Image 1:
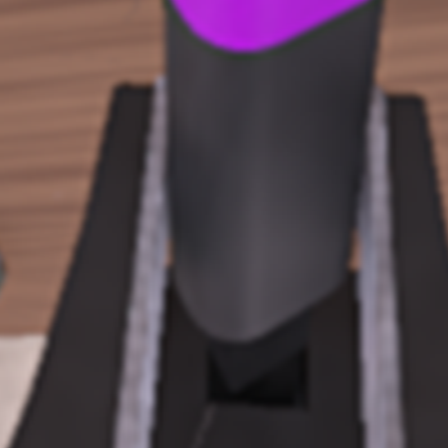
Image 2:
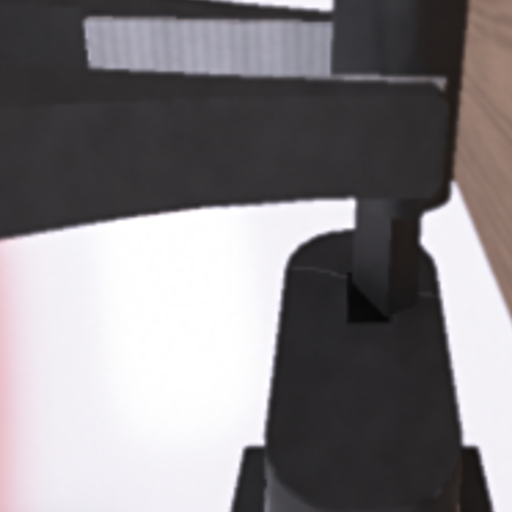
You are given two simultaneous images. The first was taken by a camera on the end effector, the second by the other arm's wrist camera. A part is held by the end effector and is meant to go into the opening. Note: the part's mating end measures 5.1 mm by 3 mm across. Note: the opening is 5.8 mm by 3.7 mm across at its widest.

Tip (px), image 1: x=257, y=346
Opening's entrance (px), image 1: x=257, y=369
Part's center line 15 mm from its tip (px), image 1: x=264, y=205
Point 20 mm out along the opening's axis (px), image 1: x=282, y=185
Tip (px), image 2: x=383, y=294
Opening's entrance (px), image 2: x=369, y=296
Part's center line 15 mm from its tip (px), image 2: x=391, y=132
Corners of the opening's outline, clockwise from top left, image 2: x=347, y=273, x=390, y=273, x=394, y=322, x=347, y=322
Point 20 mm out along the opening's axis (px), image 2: x=372, y=78
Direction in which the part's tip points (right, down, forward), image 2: [-0.02, 0.91, 0.41]
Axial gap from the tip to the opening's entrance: 0.3 mm
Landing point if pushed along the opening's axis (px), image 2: x=383, y=296
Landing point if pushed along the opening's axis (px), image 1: x=257, y=348
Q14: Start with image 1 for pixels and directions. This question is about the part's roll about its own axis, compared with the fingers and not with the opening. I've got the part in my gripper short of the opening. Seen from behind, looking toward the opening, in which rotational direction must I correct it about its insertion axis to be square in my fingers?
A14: Clockwise
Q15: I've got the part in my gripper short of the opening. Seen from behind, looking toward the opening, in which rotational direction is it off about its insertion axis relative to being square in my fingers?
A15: Counter-clockwise
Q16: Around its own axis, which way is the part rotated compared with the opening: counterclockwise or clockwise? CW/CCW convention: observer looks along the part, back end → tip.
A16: Counterclockwise
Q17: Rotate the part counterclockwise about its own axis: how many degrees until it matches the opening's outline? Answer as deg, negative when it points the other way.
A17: -32
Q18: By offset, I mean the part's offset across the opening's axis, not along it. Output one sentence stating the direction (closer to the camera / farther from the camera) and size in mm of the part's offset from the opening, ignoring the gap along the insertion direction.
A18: The part is 1.1 mm farther from the camera.
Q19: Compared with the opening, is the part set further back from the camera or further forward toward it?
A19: Further back
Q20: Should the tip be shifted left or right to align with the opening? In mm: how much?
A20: 0.2 mm right
